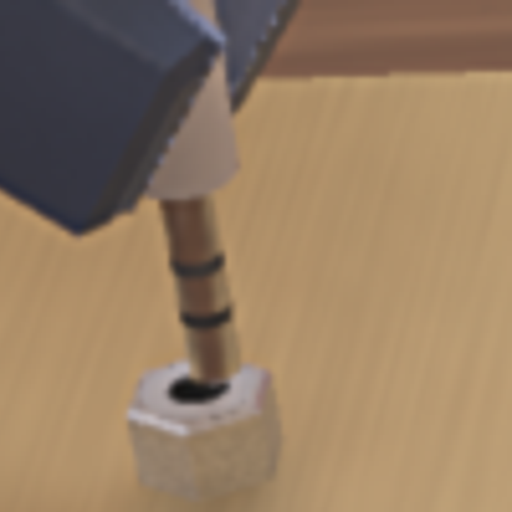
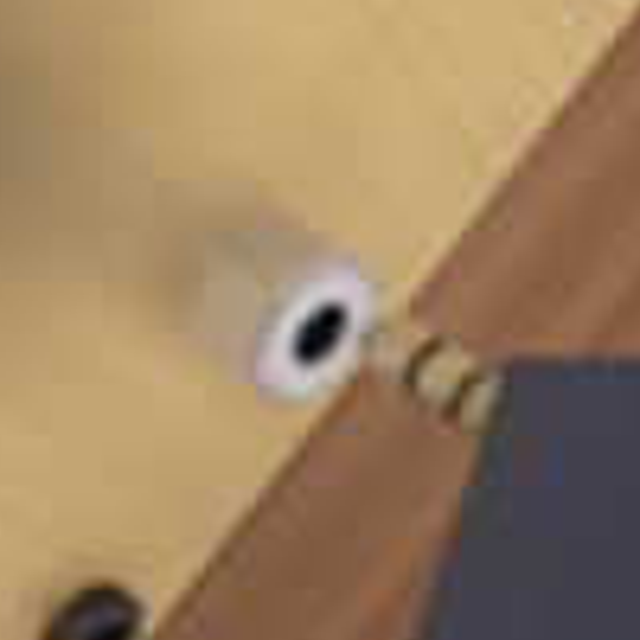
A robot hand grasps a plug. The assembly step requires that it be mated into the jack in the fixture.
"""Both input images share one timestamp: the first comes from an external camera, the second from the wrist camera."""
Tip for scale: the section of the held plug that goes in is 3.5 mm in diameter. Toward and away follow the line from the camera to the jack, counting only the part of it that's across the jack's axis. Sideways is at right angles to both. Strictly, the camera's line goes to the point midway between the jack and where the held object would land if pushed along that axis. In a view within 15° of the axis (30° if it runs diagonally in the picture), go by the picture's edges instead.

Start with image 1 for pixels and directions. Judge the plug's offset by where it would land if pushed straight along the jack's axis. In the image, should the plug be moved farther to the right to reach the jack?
No
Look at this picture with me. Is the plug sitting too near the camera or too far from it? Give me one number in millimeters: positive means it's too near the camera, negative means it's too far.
+2 mm
